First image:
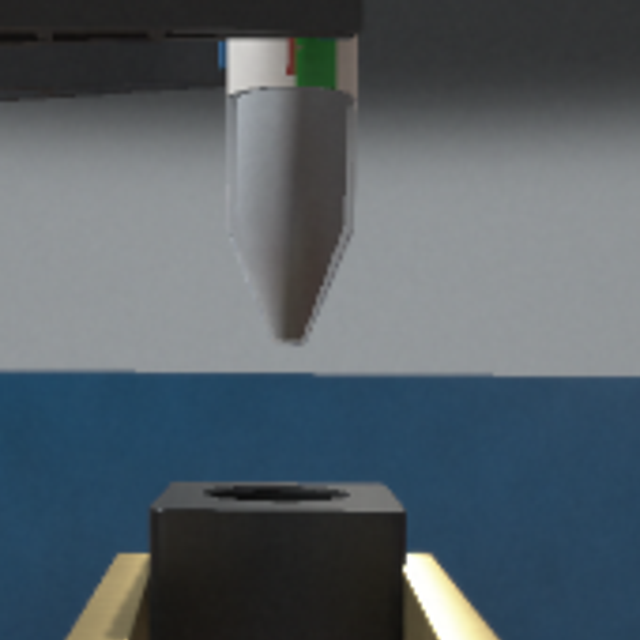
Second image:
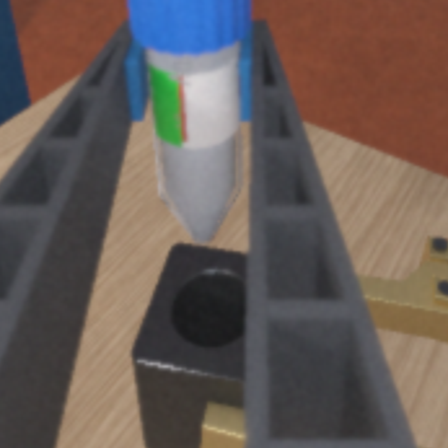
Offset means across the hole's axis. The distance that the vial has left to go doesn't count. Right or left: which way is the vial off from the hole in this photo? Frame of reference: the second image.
It's off to the left.
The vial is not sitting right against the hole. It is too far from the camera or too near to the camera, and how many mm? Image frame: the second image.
Too far from the camera, by 2.0 mm.
